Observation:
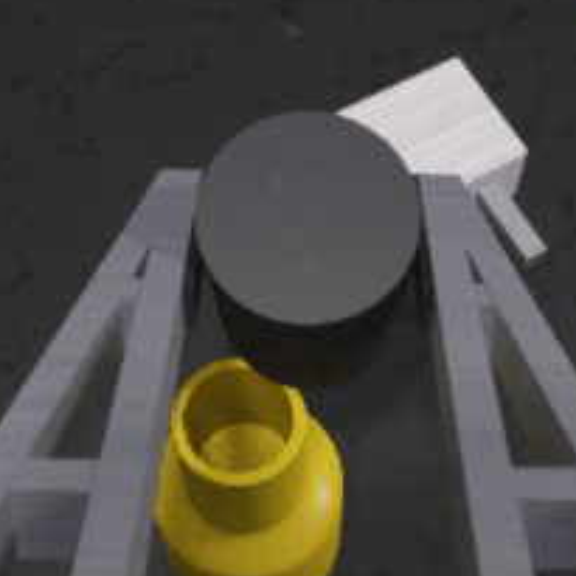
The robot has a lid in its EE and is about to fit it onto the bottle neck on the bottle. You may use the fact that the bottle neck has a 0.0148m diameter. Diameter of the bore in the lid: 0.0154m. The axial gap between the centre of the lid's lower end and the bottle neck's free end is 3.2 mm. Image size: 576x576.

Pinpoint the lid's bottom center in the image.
(310, 300)
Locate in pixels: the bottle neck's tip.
(238, 419)
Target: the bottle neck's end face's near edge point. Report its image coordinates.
(240, 485)
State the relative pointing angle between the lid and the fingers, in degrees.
47
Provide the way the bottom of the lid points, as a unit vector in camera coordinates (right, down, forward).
[0.02, 0.31, 0.95]
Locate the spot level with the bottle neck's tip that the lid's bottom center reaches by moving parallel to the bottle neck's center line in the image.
(310, 312)
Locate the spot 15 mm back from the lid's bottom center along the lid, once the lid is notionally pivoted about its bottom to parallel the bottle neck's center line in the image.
(311, 236)
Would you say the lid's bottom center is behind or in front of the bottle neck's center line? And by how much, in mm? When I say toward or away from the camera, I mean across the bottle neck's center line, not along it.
12.4 mm behind
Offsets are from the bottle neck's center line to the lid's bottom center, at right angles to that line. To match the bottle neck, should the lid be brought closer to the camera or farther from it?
Closer
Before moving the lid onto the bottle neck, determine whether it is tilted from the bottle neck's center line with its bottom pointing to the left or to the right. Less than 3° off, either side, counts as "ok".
ok
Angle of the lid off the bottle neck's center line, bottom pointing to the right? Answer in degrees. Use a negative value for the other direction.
1
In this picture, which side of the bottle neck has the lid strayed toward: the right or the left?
It has strayed toward the right.
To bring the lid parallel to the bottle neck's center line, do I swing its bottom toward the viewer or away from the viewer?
toward
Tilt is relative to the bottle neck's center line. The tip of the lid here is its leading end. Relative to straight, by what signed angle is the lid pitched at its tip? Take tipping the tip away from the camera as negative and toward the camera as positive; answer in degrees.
-10°
